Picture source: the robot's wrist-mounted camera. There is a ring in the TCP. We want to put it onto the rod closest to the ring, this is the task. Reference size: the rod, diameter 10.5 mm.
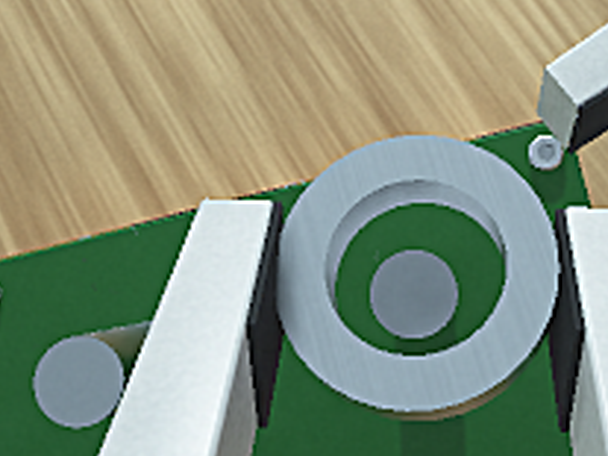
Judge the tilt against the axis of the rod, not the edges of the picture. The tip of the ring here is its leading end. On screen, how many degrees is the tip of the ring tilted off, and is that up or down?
18°, down

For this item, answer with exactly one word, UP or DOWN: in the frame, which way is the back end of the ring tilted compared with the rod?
UP

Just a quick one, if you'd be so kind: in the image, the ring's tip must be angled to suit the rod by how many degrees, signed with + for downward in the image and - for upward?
-18°

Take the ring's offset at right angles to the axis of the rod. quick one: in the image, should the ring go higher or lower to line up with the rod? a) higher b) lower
b

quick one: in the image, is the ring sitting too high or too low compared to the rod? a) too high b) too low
a

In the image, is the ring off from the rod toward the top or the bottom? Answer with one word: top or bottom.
top

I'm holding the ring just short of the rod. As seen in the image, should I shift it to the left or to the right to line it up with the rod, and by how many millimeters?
To the left, 0.9 mm

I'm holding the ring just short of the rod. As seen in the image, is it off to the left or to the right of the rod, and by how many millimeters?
To the right, 0.9 mm

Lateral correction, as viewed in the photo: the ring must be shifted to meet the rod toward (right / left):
Left
